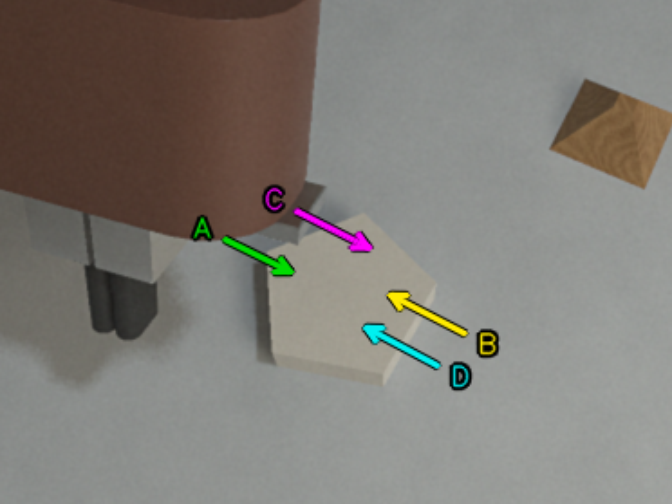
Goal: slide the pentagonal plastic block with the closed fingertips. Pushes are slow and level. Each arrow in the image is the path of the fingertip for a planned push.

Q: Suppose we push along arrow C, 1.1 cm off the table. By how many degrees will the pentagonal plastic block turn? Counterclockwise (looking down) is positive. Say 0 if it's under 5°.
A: -29
